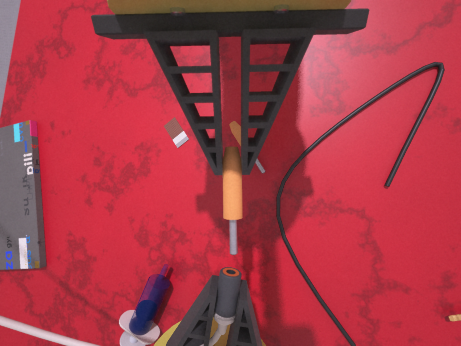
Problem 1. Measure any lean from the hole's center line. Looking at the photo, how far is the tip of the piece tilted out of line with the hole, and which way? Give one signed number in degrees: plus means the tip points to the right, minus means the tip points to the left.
9.8°
